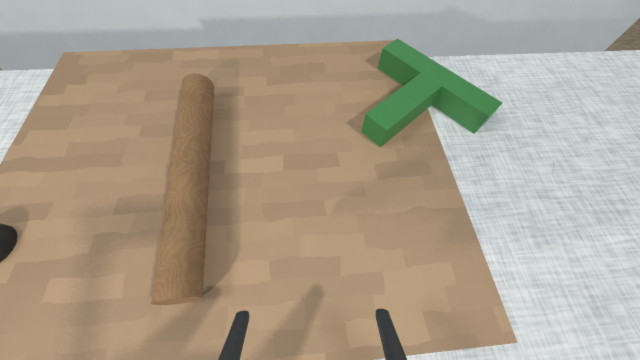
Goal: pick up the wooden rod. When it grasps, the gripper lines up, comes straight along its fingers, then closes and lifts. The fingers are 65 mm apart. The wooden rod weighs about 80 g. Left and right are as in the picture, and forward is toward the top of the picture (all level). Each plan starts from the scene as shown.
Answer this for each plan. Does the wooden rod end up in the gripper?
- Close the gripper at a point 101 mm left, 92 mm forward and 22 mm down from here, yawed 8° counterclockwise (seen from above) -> No
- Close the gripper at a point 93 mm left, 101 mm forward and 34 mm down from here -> Yes
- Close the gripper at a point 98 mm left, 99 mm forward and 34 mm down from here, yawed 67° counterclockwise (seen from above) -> No
